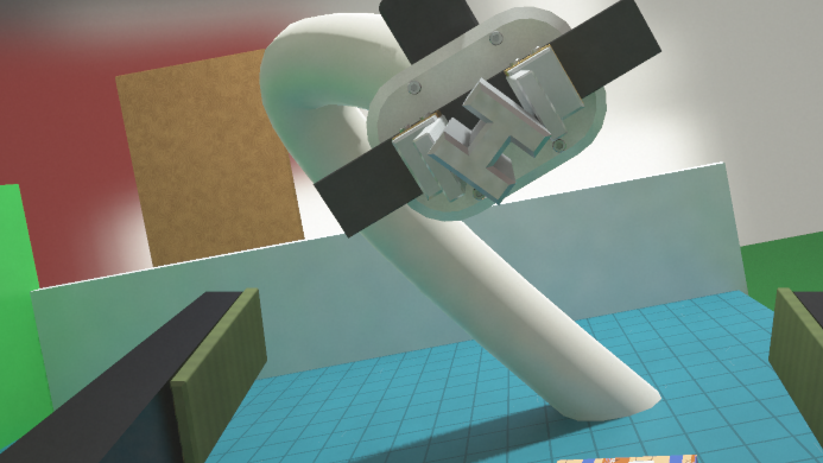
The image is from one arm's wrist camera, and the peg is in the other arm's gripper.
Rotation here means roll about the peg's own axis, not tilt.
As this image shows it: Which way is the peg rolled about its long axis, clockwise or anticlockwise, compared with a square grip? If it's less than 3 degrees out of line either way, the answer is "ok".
Anticlockwise

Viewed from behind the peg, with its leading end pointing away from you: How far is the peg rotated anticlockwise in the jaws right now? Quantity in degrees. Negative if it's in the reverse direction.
-23

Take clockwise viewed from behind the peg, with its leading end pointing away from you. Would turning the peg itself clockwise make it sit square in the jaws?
No

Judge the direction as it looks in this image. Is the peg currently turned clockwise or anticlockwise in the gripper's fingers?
Anticlockwise
